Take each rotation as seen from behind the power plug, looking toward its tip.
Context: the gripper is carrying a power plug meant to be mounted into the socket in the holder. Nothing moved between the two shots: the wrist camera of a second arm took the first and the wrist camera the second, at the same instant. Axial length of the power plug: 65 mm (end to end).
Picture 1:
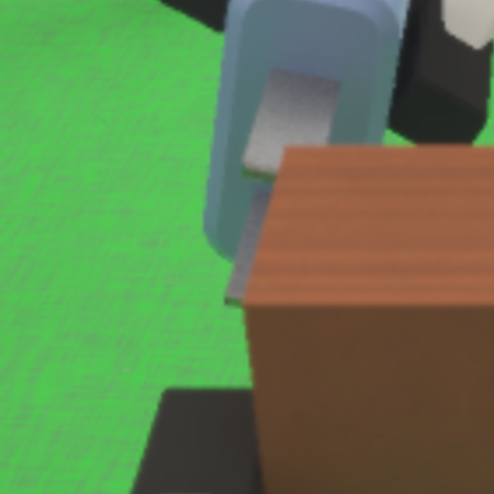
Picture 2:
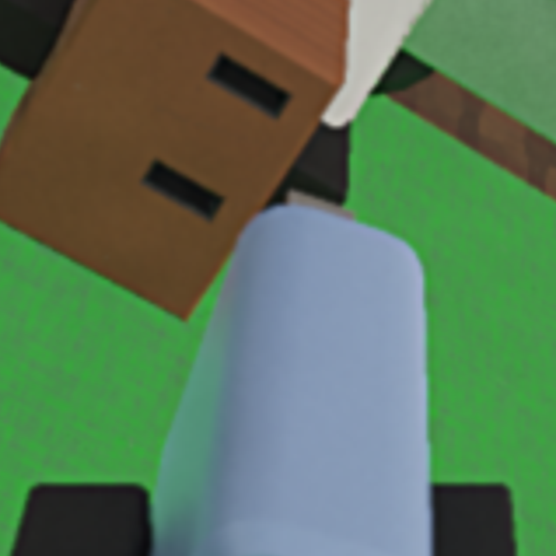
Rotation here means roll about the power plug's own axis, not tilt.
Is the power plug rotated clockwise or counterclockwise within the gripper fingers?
clockwise
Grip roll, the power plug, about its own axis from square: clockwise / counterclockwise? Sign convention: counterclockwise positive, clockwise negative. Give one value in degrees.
-20
